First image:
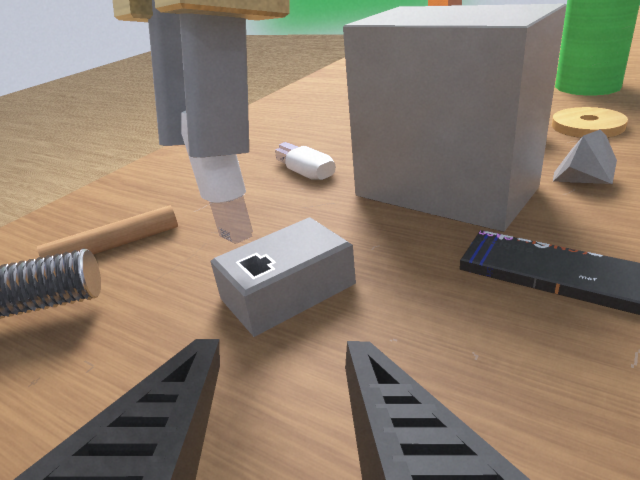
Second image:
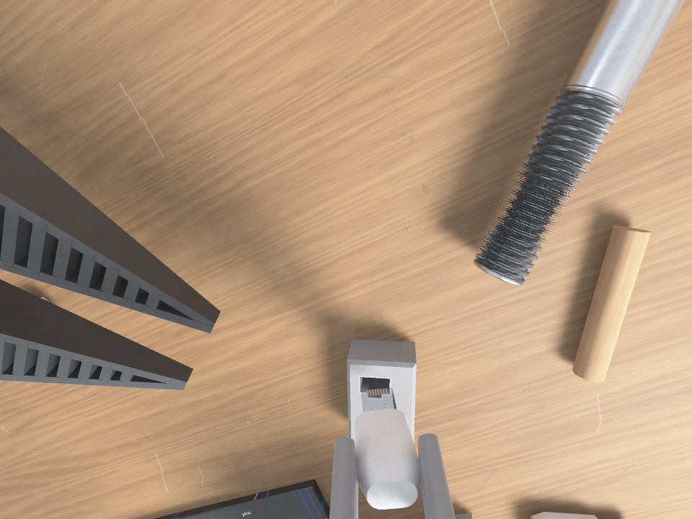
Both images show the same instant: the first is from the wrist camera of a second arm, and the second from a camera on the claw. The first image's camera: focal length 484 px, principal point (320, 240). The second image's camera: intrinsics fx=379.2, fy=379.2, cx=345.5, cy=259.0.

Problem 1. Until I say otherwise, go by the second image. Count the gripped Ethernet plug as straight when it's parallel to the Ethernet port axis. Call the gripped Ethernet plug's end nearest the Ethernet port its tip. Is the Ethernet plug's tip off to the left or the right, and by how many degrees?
The left, 9°
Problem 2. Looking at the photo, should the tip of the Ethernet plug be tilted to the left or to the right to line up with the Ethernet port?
To the right.
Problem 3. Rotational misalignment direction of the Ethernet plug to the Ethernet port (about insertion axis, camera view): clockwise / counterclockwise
counterclockwise
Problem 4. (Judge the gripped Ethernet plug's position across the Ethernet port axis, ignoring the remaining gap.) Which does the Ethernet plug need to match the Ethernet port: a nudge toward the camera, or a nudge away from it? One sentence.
It needs a nudge away from the camera.
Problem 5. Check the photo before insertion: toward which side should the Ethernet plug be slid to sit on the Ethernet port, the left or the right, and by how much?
The left, 1.3 mm
